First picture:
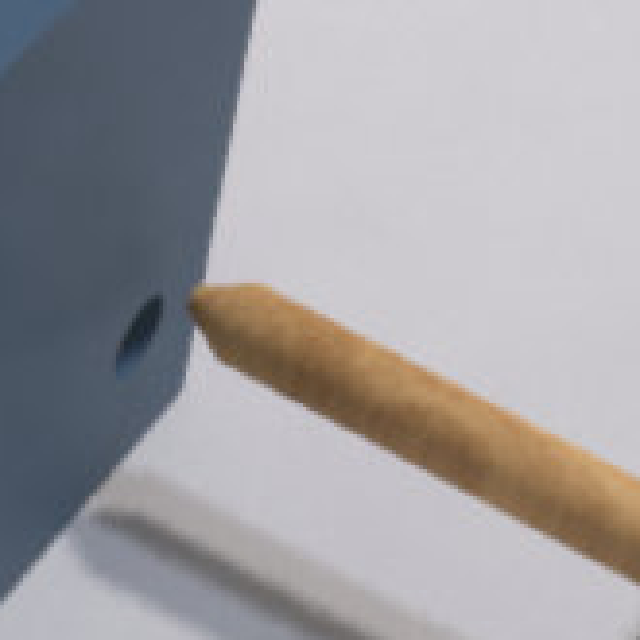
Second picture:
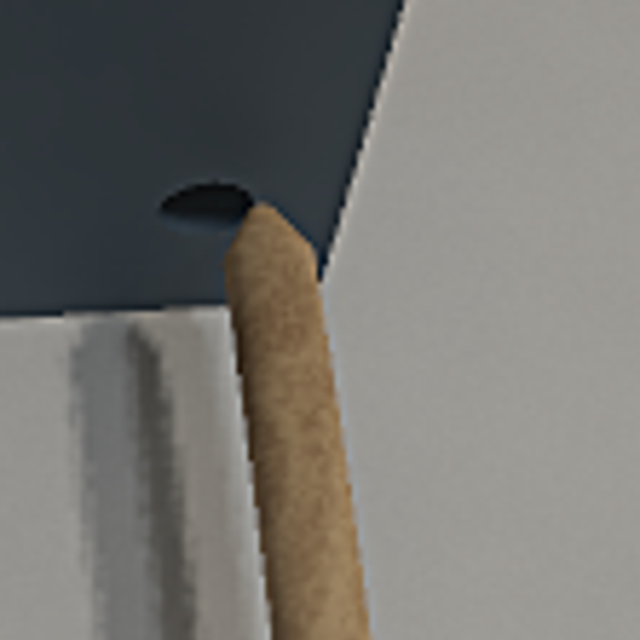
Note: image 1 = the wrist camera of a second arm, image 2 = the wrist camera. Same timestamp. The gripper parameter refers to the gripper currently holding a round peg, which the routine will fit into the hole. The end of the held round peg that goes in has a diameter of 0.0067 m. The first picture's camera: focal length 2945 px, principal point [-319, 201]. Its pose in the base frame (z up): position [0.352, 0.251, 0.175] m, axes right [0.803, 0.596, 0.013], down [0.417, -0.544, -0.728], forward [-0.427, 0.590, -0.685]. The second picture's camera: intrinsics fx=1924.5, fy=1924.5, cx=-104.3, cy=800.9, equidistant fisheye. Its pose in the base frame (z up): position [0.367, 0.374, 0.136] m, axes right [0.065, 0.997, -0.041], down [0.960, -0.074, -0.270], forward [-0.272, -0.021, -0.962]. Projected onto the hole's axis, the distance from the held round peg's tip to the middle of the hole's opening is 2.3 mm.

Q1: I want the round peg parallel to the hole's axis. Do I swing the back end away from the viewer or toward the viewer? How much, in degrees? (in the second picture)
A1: toward, 1°

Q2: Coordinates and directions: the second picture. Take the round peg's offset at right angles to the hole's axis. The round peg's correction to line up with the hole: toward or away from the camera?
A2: Away

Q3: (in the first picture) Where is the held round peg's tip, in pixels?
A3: [193, 298]

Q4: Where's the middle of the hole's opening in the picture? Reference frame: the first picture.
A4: [139, 337]

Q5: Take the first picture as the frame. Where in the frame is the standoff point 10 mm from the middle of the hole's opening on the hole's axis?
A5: [256, 396]

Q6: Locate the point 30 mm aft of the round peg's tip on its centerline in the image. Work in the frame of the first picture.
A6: [560, 490]

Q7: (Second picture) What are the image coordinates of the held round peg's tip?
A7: [261, 212]

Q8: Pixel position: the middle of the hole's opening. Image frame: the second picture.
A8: [206, 209]

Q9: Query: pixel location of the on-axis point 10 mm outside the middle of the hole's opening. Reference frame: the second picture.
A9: [225, 324]

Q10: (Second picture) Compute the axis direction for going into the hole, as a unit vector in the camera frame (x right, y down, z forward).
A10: [-0.07, -0.96, 0.27]

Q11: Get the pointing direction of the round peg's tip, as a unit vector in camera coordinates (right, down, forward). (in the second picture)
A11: [-0.05, -0.97, 0.25]

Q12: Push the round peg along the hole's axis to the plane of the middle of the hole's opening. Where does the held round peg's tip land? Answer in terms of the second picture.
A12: [256, 186]

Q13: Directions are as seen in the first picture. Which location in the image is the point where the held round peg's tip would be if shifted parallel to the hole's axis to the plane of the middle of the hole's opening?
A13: [166, 284]
